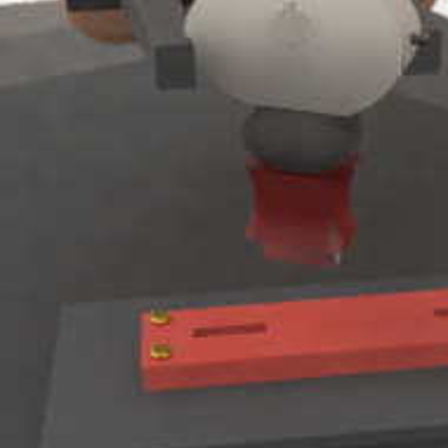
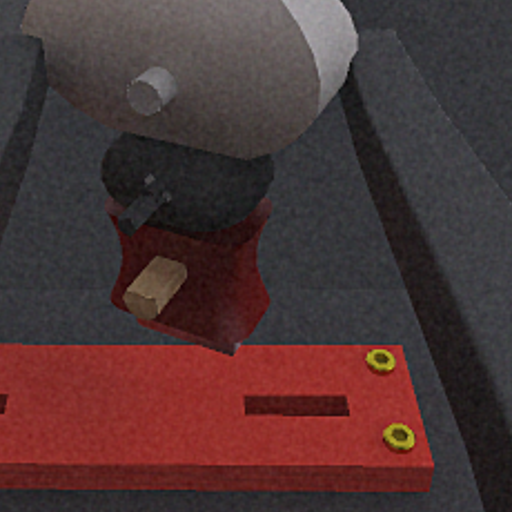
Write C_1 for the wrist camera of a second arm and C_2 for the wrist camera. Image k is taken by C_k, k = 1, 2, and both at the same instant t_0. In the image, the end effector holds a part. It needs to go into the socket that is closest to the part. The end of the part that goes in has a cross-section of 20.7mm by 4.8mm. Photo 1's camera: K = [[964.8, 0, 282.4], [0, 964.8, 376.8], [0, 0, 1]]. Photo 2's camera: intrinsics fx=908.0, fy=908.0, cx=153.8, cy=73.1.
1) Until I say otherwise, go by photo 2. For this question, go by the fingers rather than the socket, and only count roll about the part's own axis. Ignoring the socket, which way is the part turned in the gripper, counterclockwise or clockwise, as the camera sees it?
It's turned clockwise in the gripper.

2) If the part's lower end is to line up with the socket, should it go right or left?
Right

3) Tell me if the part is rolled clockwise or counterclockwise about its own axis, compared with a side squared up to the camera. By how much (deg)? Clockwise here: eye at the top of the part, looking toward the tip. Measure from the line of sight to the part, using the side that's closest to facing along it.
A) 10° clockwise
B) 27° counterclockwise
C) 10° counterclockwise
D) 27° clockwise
D

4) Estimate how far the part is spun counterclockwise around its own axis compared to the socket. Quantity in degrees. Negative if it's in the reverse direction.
-26

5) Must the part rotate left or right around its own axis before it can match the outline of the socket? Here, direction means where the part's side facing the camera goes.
Right

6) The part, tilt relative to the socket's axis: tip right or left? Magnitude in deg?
1° right
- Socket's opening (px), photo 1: (228, 330)
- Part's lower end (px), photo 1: (302, 259)
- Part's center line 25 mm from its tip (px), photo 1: (302, 174)
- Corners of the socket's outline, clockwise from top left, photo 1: (191, 328), (264, 322), (266, 331), (192, 337)
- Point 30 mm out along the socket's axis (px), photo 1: (222, 232)
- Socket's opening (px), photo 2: (296, 405)
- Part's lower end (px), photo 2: (190, 333)
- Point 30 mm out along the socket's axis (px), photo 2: (303, 294)
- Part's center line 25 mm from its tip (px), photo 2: (188, 224)
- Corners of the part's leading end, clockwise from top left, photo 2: (151, 311), (242, 341), (232, 356), (139, 325)
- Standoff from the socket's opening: 20.3 mm
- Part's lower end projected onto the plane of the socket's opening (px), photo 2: (191, 405)
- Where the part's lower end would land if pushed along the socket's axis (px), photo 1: (303, 323)
